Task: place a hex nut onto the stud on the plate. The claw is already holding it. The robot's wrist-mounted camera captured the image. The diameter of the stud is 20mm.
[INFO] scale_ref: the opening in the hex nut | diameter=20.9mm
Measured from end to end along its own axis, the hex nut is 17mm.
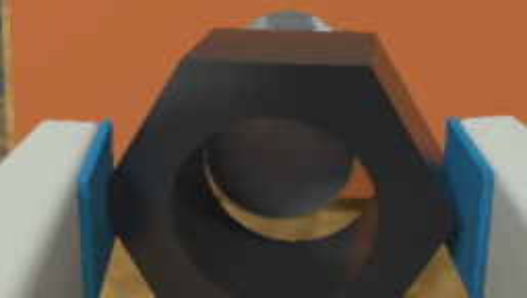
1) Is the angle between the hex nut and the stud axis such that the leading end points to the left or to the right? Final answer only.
Right
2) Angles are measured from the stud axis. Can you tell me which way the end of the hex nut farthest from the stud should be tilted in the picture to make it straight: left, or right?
Right
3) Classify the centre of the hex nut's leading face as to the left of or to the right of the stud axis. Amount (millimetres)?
Right, 1.6 mm
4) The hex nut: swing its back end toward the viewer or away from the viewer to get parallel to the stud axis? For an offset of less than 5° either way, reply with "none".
none
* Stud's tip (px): (279, 151)
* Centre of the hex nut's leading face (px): (292, 161)
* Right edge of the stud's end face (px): (354, 156)
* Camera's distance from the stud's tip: 11.2 cm
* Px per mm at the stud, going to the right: 8.3
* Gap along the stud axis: 3.1 mm
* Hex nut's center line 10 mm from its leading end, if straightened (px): (290, 194)
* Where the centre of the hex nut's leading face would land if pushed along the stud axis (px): (292, 152)
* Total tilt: 6°
